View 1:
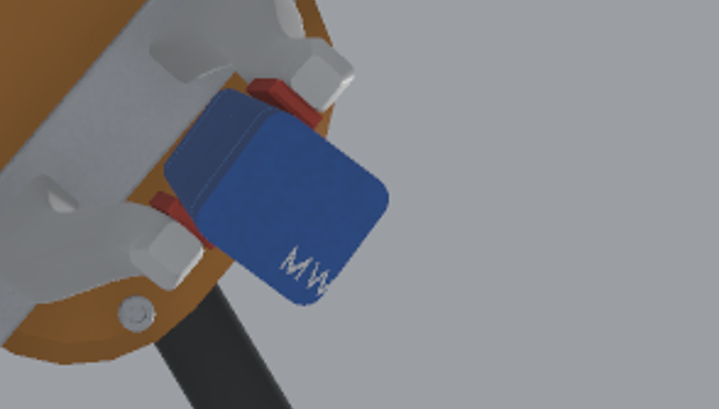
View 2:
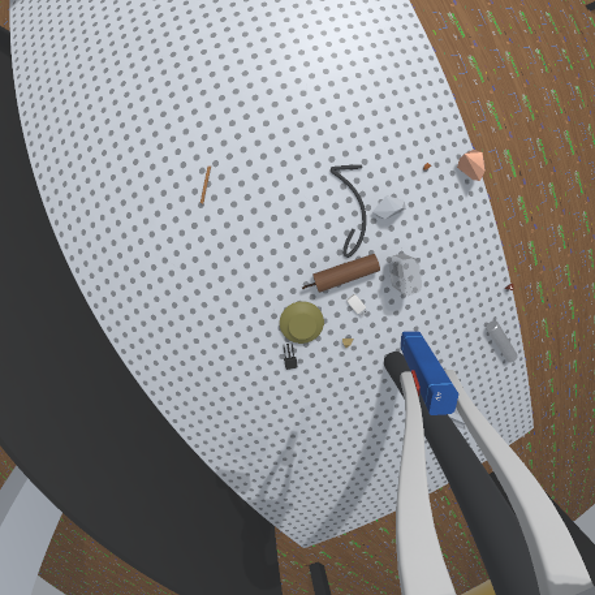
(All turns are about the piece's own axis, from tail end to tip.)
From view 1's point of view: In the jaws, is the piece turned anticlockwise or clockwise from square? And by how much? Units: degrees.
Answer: Anticlockwise, 4.1°
